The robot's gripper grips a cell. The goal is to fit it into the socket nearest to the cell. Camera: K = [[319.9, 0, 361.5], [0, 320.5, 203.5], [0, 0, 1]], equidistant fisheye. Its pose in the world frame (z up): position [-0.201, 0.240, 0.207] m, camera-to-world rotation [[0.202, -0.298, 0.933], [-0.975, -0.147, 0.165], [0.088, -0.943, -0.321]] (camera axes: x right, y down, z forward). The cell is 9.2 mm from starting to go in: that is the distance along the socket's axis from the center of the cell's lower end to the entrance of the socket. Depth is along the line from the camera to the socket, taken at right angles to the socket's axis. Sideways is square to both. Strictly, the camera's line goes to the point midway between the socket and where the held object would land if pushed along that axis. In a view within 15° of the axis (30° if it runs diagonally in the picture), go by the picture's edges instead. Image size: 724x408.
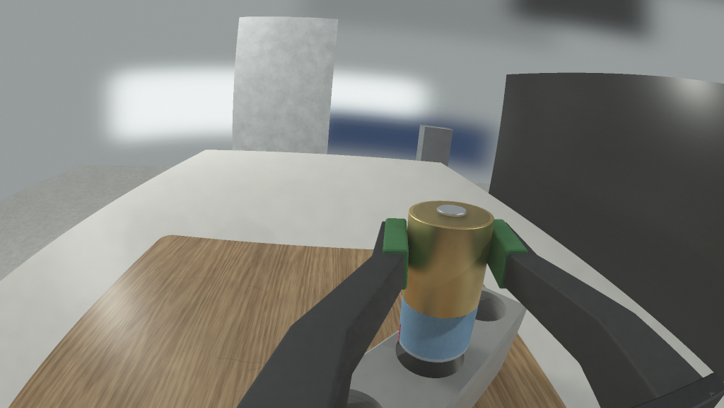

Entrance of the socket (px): (430, 352)
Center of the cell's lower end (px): (433, 338)
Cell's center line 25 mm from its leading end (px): (441, 293)
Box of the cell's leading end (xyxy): [398, 317, 468, 363]
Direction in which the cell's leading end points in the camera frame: [-0.01, 0.96, 0.29]
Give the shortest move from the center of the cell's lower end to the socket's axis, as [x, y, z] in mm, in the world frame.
[-0.1, -0.3, 0.0]
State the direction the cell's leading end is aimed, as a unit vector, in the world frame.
[-0.01, -0.08, -1.00]
